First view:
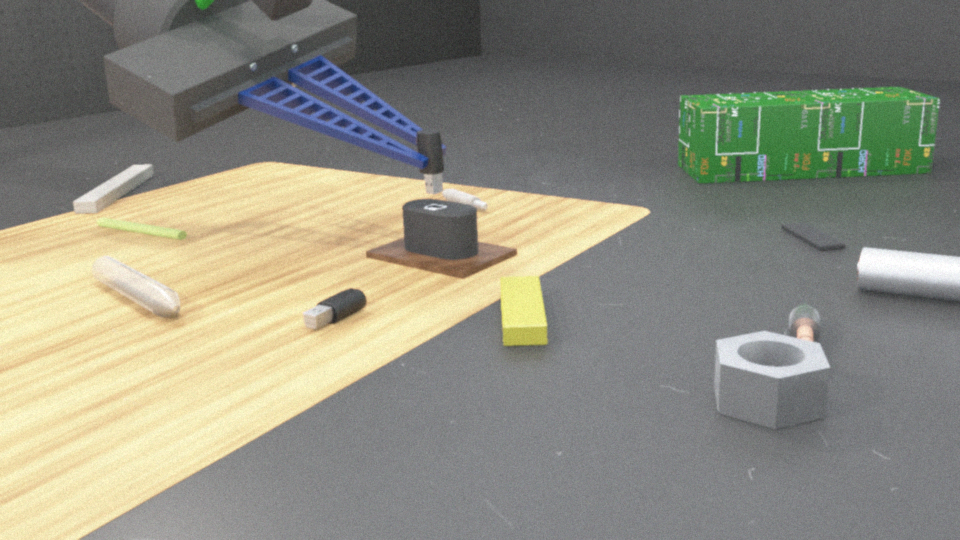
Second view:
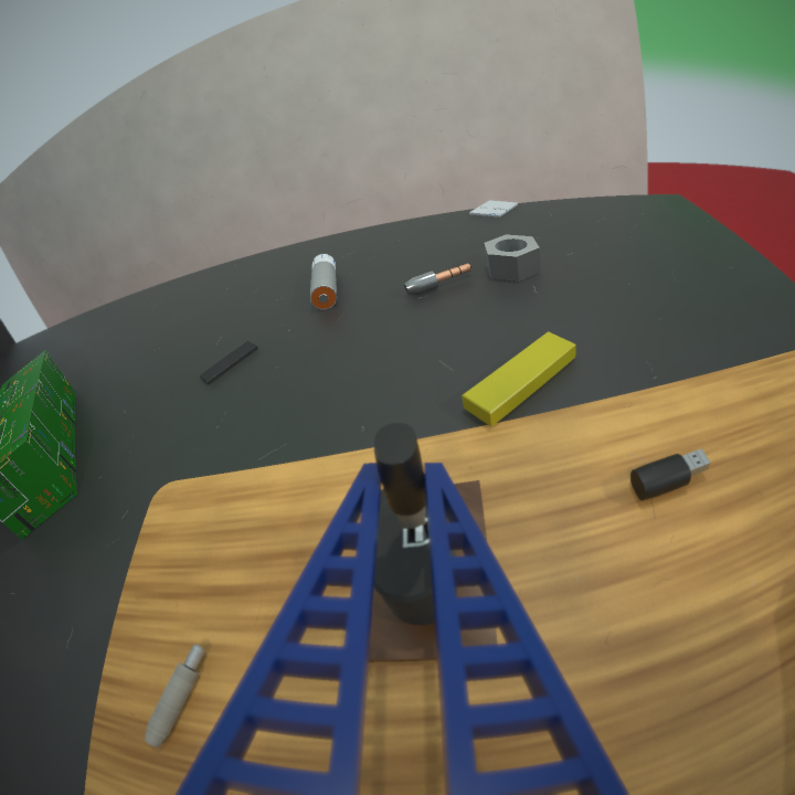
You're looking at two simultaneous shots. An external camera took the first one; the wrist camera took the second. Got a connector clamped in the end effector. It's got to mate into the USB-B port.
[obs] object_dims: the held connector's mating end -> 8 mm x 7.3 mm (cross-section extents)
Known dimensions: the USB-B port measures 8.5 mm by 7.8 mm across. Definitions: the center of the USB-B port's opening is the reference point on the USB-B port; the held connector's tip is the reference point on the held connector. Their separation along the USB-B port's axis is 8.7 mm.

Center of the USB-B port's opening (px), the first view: (434, 207)
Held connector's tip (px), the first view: (433, 192)
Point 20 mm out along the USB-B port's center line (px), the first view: (432, 172)
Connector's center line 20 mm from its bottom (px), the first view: (430, 157)
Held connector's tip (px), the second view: (413, 517)
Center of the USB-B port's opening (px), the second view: (418, 531)
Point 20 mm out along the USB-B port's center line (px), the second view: (405, 497)
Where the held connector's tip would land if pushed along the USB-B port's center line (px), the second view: (418, 531)
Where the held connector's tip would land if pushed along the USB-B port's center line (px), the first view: (434, 207)

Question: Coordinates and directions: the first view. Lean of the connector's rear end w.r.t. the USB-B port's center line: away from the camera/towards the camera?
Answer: Towards

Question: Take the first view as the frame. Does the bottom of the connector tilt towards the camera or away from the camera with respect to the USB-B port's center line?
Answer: Away

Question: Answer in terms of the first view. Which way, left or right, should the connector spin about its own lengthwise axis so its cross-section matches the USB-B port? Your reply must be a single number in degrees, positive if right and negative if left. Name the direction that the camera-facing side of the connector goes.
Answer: -0.8

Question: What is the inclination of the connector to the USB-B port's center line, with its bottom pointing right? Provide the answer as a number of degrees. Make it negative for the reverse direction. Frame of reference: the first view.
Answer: 2.4

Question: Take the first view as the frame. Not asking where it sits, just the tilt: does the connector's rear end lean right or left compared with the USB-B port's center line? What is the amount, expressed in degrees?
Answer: 2.4 degrees left

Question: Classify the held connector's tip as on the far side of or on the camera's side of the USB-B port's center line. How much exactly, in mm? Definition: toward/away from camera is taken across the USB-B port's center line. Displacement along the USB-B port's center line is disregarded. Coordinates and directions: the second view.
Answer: 0.1 mm to the far side
